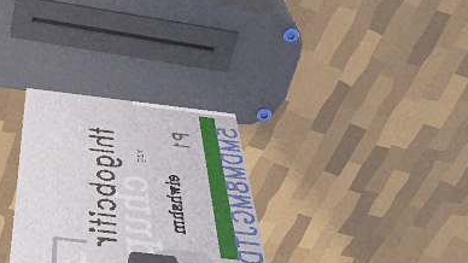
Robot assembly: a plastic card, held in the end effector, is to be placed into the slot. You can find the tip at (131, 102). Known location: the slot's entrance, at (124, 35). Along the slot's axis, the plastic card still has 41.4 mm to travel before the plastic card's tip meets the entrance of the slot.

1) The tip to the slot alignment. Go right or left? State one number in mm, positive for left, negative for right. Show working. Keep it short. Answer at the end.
Tip at (131, 102), slot at (124, 35)
Gap along the axis ≈ 41.4 mm
Pushed straight in, it lands at (124, 35)
Its miss has a component of 0.4 px left
Scale that way ≈ 3.42 px/mm
Offset = 0.4 / 3.42 = 0.1 mm
Answer: -0.1
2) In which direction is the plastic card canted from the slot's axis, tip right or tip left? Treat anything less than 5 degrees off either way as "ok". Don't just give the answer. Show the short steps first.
Tip at (131, 102)
50 mm back along its center line: (139, 235)
If it were straight, that would be at (144, 215)
The difference has a component of 6.9 px left
At about 4.74 px/mm, that's 6.9 / 4.74 = 1.5 mm
Its rear end leans asin(1.5 / 50) = 2° that way, so its tip points right
Answer: ok
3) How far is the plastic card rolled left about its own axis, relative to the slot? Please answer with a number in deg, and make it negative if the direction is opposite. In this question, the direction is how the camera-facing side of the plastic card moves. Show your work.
Across its tip, its midline runs from (31, 89) to (229, 114)
Matched to the slot, that would run from (32, 86) to (228, 117)
So it's rolled about 2° left
Answer: 2
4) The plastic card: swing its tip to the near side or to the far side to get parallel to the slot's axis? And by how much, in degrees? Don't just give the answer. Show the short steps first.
If it were straight, the plastic card would be seen about 28° from end-on
It's seen about 35° from end-on
Its rear end leans 35 - 28 = 7° to the far side, so its tip points to the near side
Answer: Far side, 7 degrees
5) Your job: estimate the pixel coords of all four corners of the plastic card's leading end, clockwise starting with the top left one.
(32, 88), (229, 113), (228, 115), (31, 91)
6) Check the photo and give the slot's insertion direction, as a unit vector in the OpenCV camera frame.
[0.00, -0.56, 0.83]
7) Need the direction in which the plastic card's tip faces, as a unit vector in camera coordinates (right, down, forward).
[0.01, -0.65, 0.76]
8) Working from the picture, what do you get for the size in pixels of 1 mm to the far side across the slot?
3.2
